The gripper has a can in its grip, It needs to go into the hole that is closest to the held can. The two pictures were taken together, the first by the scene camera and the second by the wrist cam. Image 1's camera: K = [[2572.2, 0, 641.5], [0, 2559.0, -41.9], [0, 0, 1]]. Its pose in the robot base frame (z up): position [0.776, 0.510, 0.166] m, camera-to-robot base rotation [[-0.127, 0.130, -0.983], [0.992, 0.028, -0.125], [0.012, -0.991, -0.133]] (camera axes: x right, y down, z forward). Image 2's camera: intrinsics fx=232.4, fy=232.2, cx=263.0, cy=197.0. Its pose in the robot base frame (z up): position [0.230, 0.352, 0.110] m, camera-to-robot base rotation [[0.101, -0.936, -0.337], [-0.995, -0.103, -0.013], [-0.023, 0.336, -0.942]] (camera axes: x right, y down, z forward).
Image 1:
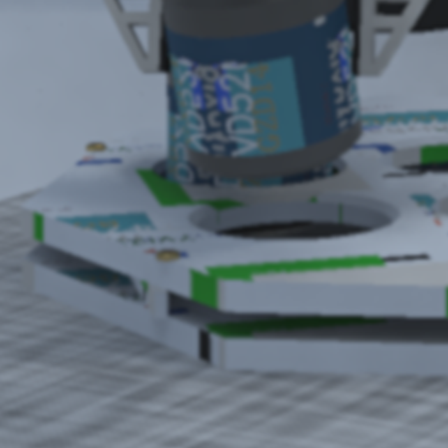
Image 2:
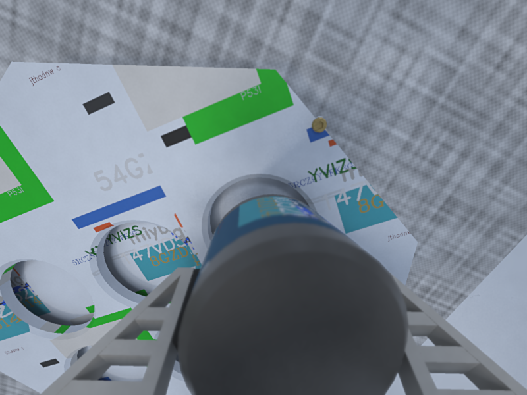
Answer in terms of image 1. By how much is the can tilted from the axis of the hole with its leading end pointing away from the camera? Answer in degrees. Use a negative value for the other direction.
8

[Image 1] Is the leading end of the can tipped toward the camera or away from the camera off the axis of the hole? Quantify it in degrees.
Away, 8°

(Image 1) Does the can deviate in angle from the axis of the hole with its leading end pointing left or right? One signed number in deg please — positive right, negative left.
8

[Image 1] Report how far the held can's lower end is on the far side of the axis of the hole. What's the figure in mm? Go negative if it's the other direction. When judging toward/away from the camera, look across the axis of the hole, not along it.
0

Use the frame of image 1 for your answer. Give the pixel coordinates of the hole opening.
(295, 215)

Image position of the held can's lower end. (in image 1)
(276, 149)

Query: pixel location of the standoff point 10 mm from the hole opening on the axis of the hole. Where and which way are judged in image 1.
(294, 175)

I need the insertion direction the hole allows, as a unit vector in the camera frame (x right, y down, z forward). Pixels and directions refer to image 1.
[-0.01, 0.99, 0.13]

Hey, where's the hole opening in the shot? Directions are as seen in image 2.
(260, 231)

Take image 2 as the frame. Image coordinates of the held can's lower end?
(270, 250)

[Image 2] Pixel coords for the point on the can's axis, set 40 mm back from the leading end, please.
(294, 333)

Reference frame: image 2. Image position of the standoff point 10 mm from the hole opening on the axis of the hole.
(259, 243)

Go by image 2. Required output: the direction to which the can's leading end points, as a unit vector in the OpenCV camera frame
[-0.09, -0.18, 0.98]

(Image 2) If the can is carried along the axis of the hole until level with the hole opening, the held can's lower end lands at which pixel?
(270, 229)

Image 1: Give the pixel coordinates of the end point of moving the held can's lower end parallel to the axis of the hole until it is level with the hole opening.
(276, 215)
